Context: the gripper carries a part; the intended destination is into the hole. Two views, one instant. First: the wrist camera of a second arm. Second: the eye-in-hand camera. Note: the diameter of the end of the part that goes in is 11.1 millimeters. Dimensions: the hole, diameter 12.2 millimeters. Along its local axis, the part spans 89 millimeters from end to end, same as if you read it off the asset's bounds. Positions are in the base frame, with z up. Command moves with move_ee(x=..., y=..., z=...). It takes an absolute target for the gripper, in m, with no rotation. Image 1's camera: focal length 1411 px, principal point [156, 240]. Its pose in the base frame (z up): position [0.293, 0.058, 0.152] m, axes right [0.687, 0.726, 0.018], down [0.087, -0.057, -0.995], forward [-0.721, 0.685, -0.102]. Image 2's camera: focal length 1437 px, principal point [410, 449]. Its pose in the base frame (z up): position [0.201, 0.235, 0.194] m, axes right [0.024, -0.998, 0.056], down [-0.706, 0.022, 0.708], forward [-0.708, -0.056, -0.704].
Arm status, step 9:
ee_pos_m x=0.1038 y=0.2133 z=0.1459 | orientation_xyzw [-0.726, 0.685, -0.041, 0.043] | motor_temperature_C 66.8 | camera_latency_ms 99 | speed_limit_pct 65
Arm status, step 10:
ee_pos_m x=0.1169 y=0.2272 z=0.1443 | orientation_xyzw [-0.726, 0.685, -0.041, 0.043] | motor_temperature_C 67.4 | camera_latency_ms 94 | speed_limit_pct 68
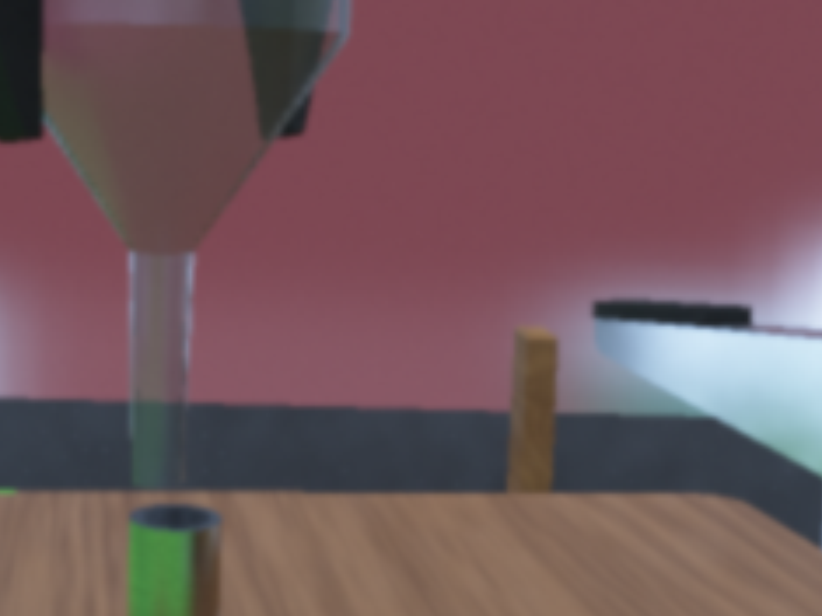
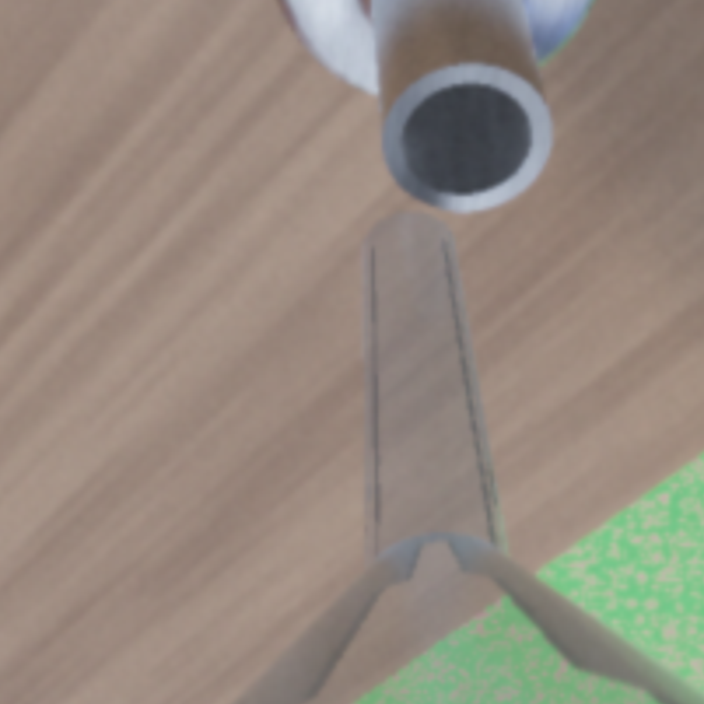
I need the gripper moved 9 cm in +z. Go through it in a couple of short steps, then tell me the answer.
Now at x=0.1169 y=0.2272 z=0.1443
Move by x=0.0000 y=0.0000 z=0.0900
x: 0.1169 + 0.0000 = 0.1169
y: 0.2272 + 0.0000 = 0.2272
z: 0.1443 + 0.0900 = 0.2343
=> move_ee(x=0.1169, y=0.2272, z=0.2343)

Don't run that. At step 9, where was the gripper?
x=0.1038 y=0.2133 z=0.1459

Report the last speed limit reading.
68%

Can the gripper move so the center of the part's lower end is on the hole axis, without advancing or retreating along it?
move_ee(x=0.1270, y=0.2219, z=0.1443)
